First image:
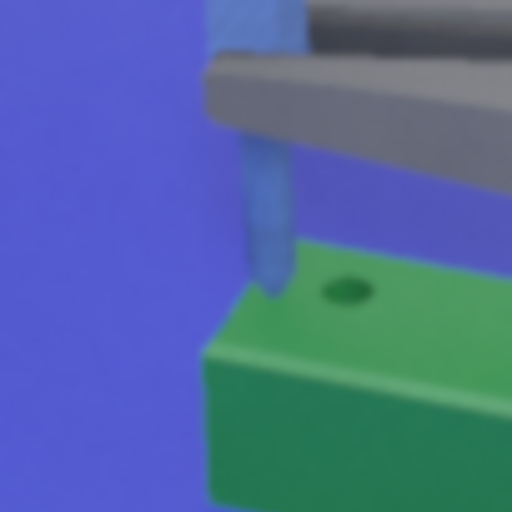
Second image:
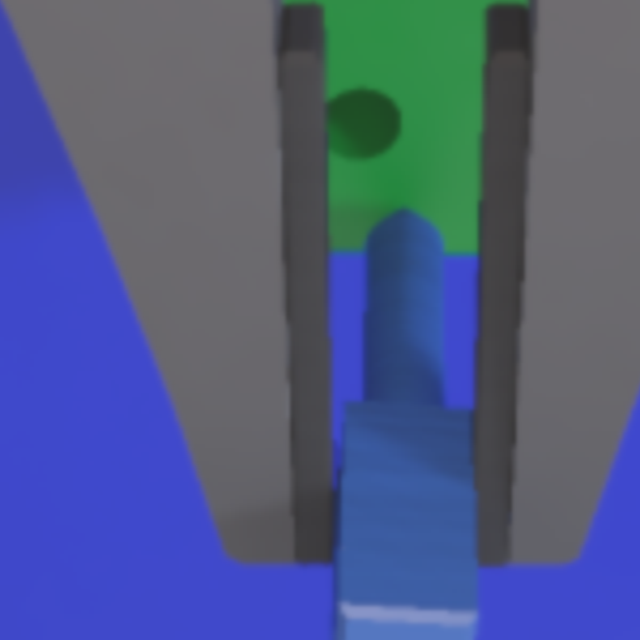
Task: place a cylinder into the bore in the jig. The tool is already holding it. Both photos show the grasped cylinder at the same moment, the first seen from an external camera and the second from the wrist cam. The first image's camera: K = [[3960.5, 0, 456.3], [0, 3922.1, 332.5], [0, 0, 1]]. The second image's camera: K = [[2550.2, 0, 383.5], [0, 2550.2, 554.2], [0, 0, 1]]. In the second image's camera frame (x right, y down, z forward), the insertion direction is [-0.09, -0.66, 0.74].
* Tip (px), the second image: [404, 216]
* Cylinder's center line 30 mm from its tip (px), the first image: [257, 28]
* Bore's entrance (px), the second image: [360, 124]
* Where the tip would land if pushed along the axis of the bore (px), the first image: [274, 296]
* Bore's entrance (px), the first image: [347, 291]
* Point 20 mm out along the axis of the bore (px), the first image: [344, 126]
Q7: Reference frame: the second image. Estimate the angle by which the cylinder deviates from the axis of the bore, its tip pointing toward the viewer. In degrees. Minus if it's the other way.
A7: 2.6
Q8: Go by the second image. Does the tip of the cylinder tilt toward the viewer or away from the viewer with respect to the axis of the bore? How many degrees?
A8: Toward, 2.6 deg
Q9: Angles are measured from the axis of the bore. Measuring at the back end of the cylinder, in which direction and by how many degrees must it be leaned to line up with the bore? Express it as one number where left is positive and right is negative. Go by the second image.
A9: -5.9°
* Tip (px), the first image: [274, 294]
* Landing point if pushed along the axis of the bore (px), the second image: [404, 214]
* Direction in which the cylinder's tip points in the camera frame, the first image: [0.03, 0.88, 0.48]
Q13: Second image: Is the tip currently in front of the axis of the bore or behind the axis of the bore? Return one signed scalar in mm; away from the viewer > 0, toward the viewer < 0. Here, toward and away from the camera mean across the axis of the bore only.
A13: 7.3
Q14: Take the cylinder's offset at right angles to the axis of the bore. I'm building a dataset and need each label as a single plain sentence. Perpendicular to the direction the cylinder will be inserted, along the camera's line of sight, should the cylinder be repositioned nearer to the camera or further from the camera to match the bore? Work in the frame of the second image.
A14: It should be repositioned nearer to the camera.
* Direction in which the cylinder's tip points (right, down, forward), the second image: [0.01, -0.71, 0.71]
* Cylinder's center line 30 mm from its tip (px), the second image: [402, 541]
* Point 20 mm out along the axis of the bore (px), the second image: [388, 311]
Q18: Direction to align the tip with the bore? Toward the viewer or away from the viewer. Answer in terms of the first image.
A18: Away
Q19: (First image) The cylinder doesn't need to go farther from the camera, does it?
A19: Yes, it does.
